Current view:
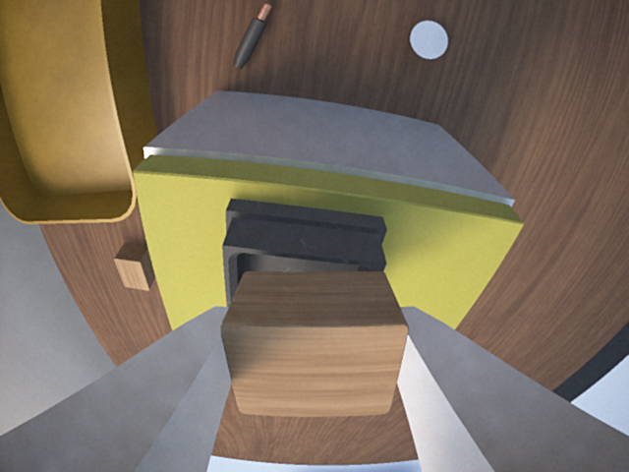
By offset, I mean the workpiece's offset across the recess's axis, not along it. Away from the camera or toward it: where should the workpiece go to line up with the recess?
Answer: Away from it
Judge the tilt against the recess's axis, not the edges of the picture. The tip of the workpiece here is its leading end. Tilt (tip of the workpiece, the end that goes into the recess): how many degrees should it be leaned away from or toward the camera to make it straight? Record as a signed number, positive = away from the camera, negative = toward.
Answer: -17.4°
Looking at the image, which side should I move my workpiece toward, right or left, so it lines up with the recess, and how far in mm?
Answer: Left, 5 mm
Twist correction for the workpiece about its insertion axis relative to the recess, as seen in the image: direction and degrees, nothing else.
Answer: clockwise 8.5°
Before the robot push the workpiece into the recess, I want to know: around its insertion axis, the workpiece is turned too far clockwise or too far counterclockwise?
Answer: Too far counterclockwise
